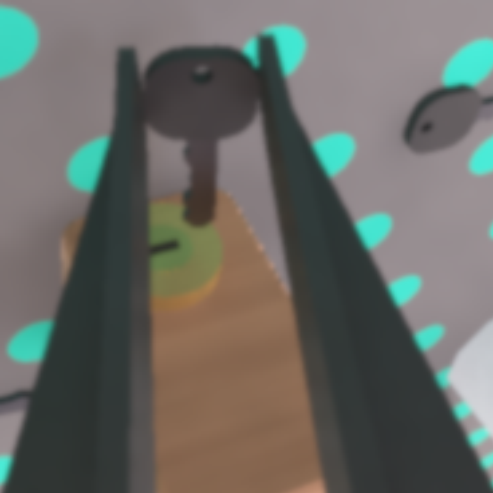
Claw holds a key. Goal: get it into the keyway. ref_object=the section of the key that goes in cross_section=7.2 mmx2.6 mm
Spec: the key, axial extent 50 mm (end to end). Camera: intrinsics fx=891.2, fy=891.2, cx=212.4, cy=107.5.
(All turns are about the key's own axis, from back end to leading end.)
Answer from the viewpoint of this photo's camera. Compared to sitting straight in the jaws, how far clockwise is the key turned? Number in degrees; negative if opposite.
0
